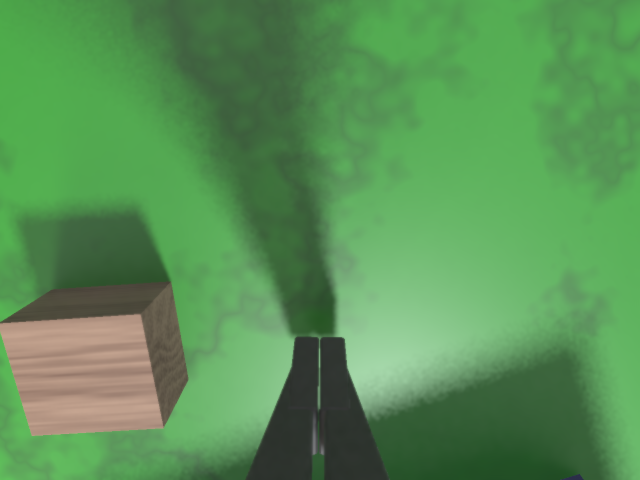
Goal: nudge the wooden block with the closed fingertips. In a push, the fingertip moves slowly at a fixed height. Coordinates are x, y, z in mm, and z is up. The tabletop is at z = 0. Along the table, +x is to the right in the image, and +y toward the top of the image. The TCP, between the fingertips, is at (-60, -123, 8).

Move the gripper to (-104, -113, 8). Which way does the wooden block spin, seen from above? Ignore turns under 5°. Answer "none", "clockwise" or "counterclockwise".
counterclockwise
